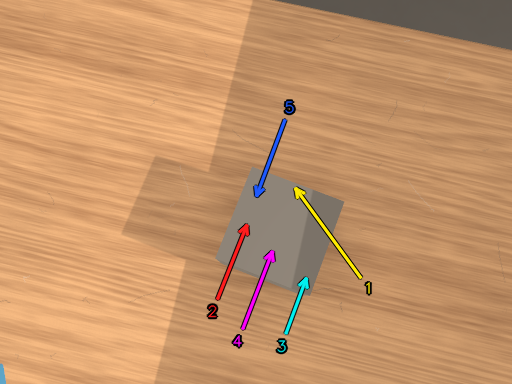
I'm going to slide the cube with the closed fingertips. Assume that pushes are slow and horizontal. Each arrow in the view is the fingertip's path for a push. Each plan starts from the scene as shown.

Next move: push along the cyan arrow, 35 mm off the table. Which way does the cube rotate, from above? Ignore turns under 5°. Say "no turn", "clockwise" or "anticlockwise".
anticlockwise

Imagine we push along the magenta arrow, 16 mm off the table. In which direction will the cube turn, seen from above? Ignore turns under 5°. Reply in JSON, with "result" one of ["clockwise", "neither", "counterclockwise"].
{"result": "neither"}
